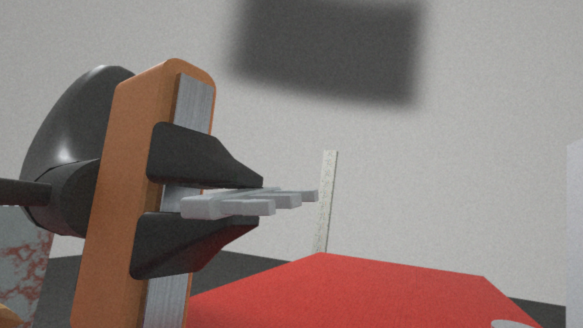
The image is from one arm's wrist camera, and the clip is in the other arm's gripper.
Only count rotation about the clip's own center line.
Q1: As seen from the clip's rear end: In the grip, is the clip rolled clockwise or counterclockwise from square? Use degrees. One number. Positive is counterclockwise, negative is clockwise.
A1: -14
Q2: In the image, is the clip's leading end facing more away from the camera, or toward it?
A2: Toward
